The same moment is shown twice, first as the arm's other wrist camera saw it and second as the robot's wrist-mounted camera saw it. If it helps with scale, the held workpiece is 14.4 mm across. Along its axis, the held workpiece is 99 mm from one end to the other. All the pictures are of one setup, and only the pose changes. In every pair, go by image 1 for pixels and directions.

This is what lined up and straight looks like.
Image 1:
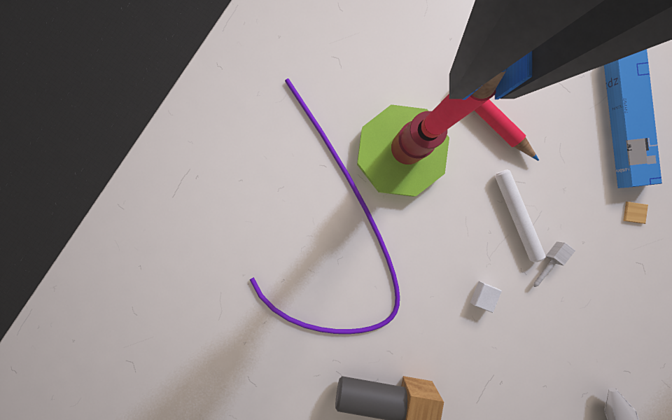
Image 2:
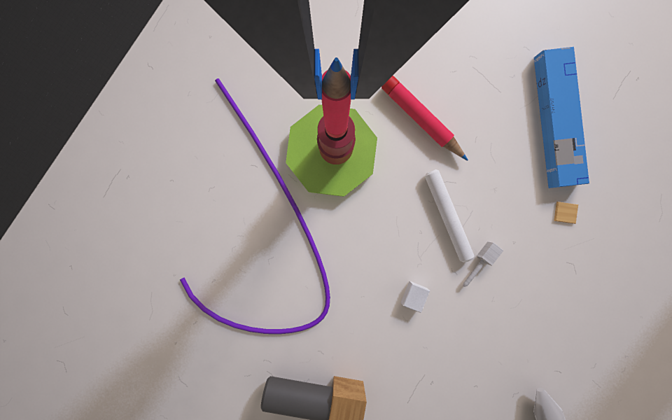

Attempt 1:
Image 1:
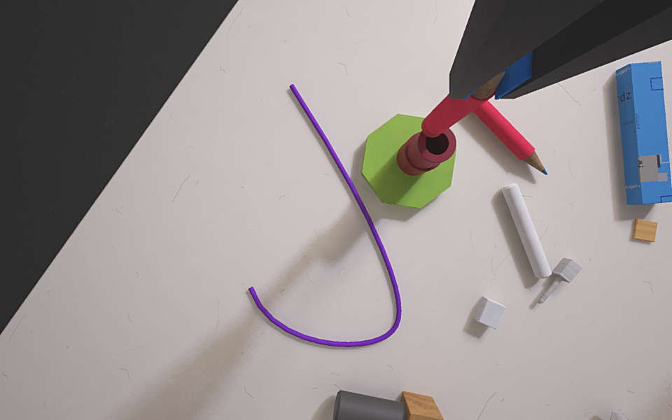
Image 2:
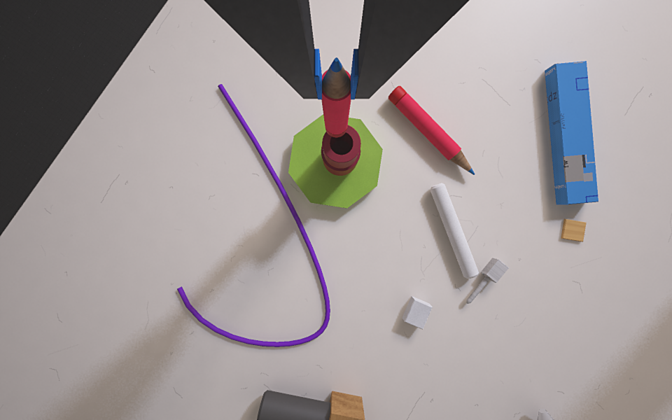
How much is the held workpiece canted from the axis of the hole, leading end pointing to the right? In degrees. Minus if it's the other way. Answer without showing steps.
0.0

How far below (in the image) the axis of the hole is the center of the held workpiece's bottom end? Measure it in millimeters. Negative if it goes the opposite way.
-10.7

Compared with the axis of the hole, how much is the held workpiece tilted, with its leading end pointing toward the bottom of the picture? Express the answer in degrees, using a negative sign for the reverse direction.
0.0

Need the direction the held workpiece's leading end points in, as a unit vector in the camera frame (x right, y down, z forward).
[0.00, 0.00, 1.00]

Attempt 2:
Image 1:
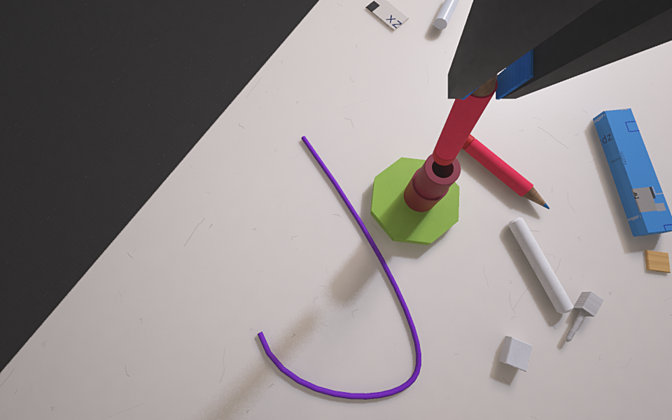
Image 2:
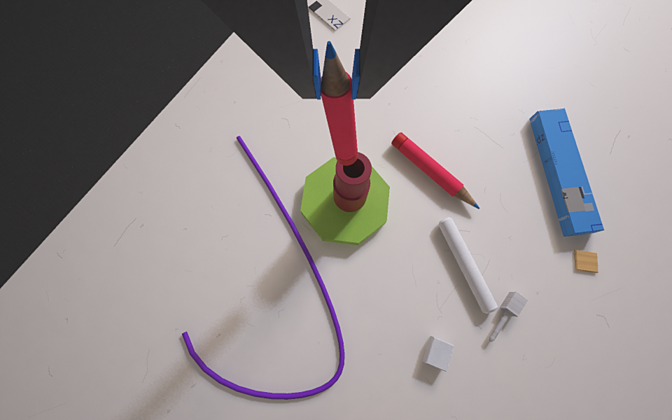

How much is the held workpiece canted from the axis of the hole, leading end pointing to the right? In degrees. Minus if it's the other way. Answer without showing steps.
5.5

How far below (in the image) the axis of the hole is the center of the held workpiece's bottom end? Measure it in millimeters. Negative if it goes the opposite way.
-0.3

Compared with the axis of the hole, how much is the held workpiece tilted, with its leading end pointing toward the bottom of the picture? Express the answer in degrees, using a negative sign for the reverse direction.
-0.1

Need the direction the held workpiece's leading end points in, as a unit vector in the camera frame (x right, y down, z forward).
[0.10, 0.26, 0.96]

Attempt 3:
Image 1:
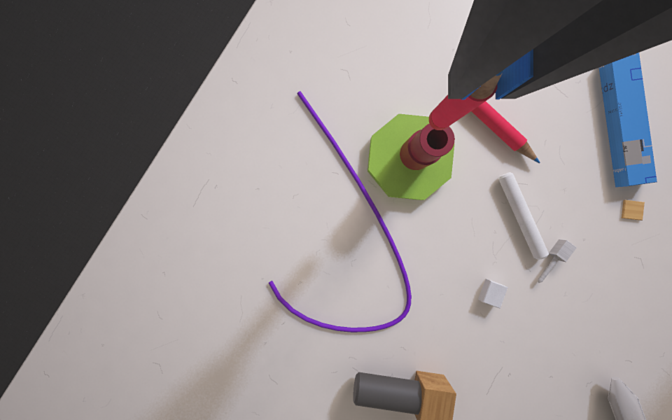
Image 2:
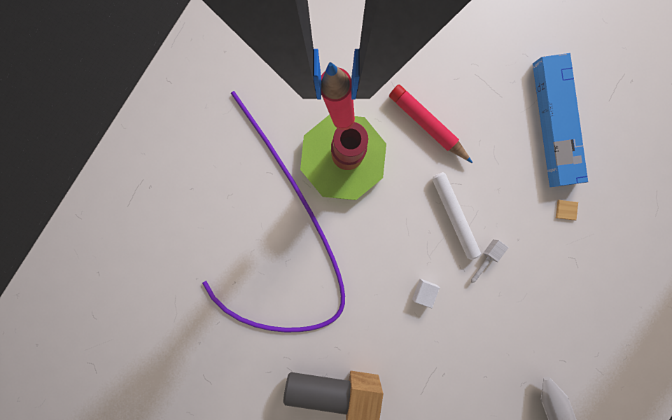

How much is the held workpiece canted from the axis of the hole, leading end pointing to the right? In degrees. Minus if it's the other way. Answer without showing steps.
4.0

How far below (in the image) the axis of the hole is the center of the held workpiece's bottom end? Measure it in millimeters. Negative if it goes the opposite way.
-7.8

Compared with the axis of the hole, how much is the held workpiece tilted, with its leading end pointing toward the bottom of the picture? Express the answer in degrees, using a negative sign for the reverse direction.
-3.8

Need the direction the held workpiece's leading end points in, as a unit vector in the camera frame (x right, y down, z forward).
[0.07, -0.07, 1.00]

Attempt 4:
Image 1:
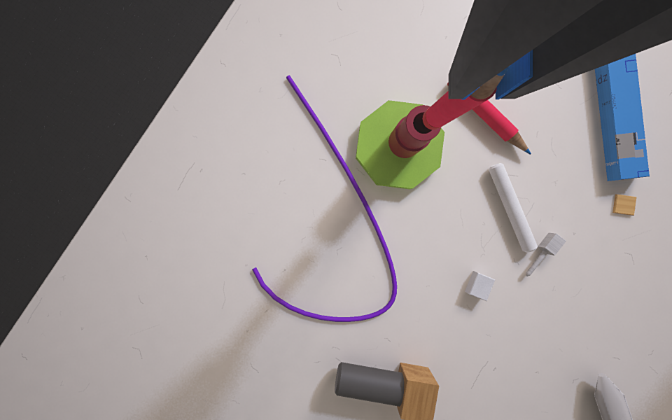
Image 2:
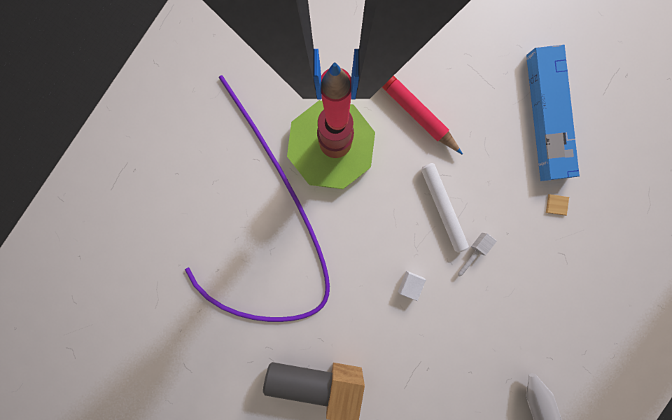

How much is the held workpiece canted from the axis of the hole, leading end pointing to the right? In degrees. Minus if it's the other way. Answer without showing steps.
0.8

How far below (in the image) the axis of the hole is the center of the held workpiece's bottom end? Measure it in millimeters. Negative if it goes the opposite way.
2.0

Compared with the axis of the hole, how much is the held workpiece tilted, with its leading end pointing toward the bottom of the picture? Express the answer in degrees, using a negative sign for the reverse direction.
-4.1

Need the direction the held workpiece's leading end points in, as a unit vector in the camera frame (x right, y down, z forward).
[0.01, -0.07, 1.00]

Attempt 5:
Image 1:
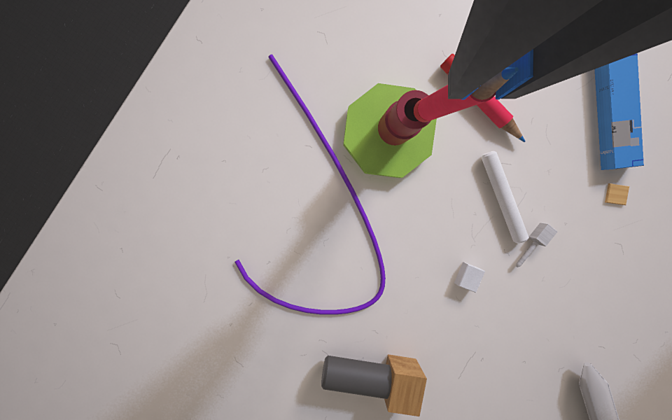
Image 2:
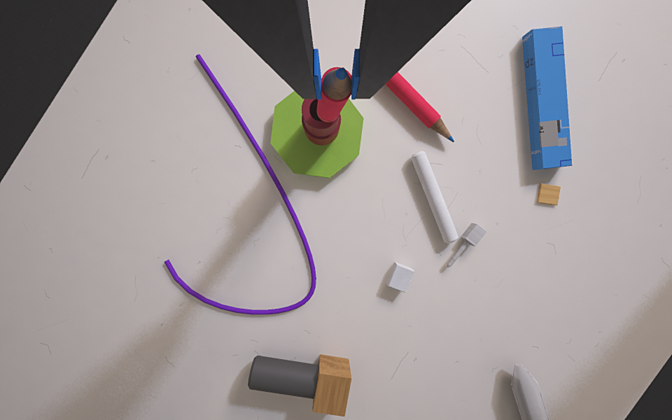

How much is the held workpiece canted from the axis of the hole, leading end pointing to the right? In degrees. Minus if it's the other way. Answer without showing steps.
-2.6

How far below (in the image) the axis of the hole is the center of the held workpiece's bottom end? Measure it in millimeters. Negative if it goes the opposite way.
1.7

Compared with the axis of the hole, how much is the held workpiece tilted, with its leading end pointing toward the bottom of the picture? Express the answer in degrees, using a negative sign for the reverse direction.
-4.7

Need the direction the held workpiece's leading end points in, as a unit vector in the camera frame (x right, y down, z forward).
[-0.08, -0.14, 0.99]
